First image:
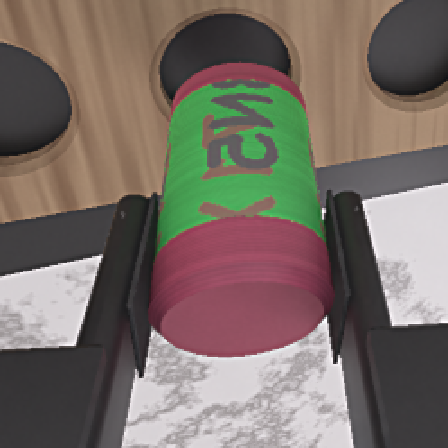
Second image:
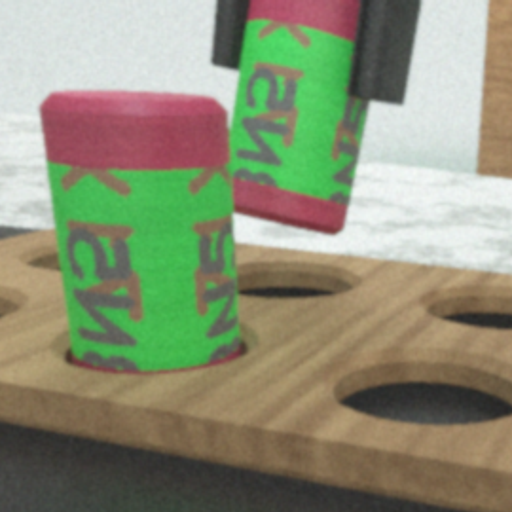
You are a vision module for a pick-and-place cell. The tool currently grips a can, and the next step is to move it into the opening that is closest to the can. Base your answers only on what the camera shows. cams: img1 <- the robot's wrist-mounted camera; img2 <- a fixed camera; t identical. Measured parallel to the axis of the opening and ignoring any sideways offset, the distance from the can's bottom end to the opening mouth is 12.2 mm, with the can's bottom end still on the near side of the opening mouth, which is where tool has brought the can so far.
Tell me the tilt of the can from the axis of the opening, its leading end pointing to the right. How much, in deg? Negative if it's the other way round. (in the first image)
+7

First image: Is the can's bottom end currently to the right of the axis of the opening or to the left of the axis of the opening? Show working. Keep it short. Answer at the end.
Leading end at (239, 107), opening at (228, 79)
Gap along the axis ≈ 12.2 mm
Pushed straight in, it lands at (234, 83)
Its miss has a component of 5.1 px to the right
Scale that way ≈ 4.2 px/mm
Offset = 5.1 / 4.2 = 1.2 mm
Answer: Right

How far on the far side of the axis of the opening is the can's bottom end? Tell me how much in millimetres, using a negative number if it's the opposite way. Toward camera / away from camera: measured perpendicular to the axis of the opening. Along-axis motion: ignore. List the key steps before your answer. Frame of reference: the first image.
The first image: leading end at (239, 107), opening at (228, 79)
The second image: leading end at (280, 224), opening at (284, 278)
Let g be the gap along the axis, d the offset away from the first image's camera, and s the offset to the right in the first image
s ≈ 1.2 mm
In the first image it looks 6.7 mm out along the axis: 0.44 g + 0.9 d - 0.01 s = 6.7
In the second image it looks 12.3 mm out along the axis: 0.97 g + 0.22 d + 0.09 s = 12.3
Solving: g = 12.2 mm, d = 1.5 mm
Answer: +1.5

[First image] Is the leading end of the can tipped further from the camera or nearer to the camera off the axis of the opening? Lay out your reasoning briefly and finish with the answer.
If it were straight, the can would be seen about 30° from end-on
It's seen about 44° from end-on
Its tail end leans 44 - 30 = 14° further from the camera, so its leading end points nearer to the camera
Answer: Nearer
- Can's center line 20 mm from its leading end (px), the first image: (241, 177)
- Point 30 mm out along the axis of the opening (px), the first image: (242, 146)
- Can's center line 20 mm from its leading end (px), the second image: (297, 134)
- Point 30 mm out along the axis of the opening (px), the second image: (281, 143)
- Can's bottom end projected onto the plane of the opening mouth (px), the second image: (282, 276)

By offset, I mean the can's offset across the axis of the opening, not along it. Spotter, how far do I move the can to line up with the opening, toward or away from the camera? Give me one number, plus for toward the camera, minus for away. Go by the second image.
+1.7 mm

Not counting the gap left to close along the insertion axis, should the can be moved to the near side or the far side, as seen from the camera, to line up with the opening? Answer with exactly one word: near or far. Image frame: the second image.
near
